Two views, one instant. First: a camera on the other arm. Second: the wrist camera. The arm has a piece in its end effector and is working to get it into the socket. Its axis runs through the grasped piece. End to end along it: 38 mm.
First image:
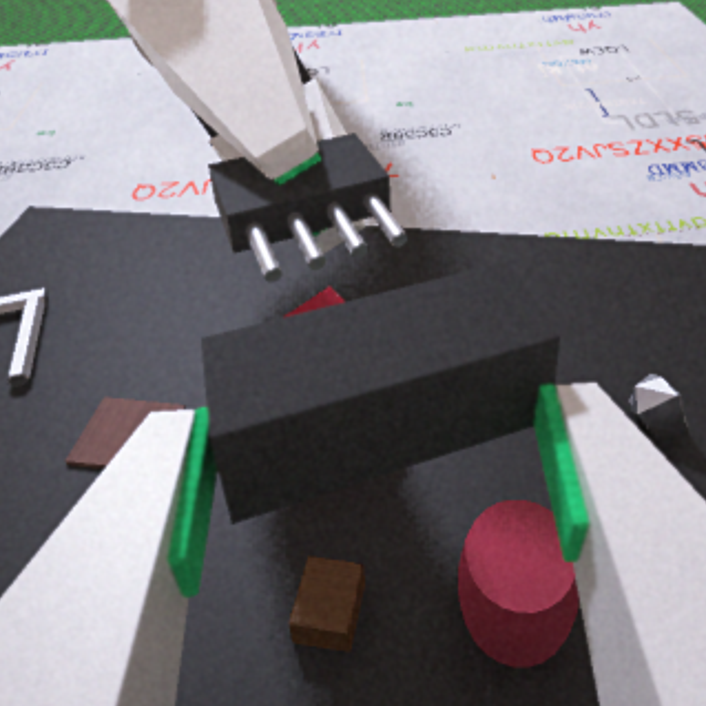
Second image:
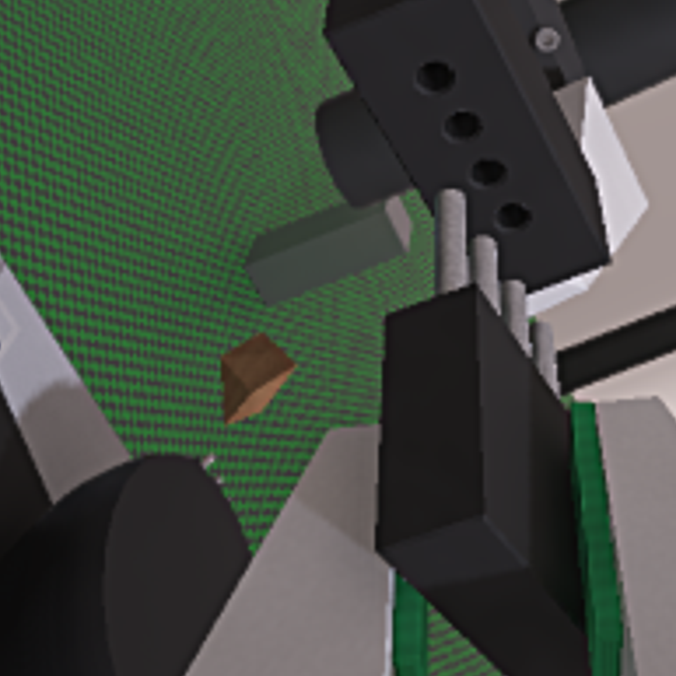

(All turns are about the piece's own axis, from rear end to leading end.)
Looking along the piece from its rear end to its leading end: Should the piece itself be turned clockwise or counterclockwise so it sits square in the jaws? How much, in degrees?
22° clockwise

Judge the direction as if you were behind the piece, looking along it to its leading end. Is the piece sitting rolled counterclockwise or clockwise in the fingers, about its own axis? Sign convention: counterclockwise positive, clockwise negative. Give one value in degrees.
22

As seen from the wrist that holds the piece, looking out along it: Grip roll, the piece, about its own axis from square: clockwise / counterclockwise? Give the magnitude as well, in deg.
22° counterclockwise

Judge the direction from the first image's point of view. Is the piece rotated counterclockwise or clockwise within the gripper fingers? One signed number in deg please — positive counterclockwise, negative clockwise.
-22
